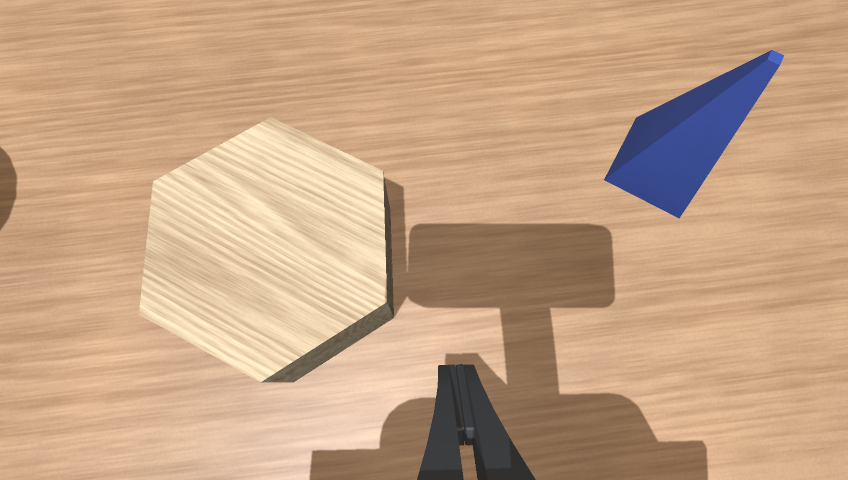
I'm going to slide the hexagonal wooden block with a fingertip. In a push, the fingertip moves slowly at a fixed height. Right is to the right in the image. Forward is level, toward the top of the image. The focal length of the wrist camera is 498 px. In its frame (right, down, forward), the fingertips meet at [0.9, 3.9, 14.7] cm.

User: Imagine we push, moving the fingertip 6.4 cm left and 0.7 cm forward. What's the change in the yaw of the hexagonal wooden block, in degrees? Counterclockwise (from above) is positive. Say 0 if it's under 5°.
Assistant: -24

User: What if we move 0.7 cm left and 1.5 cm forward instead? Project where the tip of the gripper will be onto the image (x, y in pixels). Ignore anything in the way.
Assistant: [431, 321]

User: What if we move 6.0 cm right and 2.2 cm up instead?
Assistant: [696, 369]
